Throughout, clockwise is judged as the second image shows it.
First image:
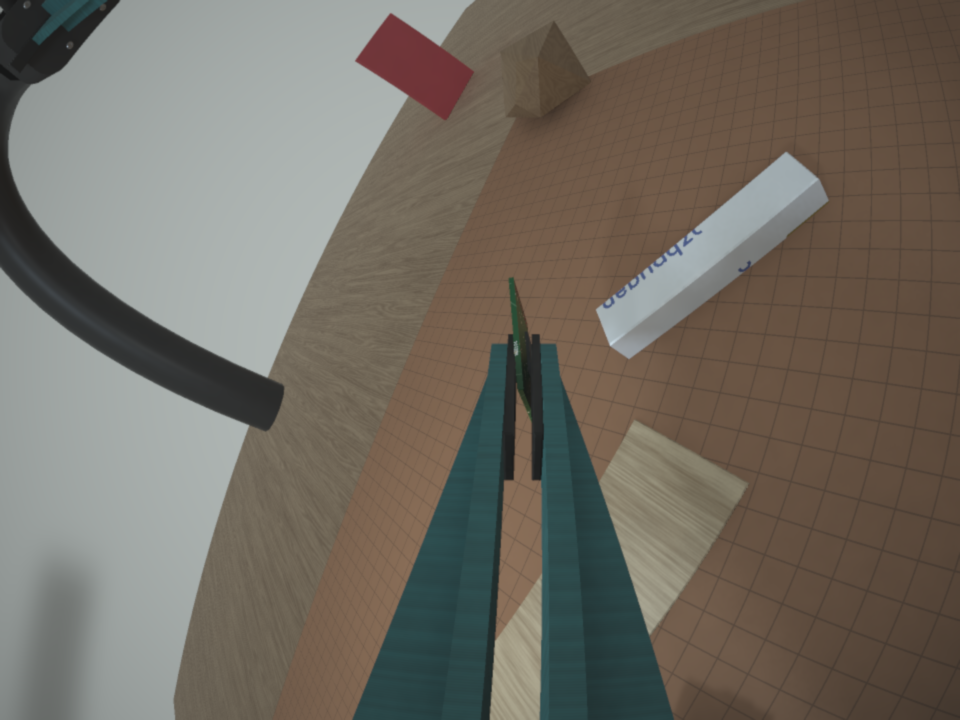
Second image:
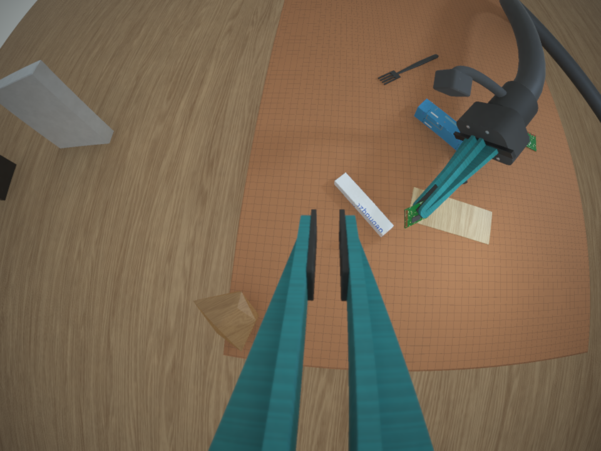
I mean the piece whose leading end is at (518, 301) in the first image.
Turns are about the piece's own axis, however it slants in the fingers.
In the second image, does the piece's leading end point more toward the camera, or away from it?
Toward
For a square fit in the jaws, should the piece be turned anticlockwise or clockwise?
Anticlockwise
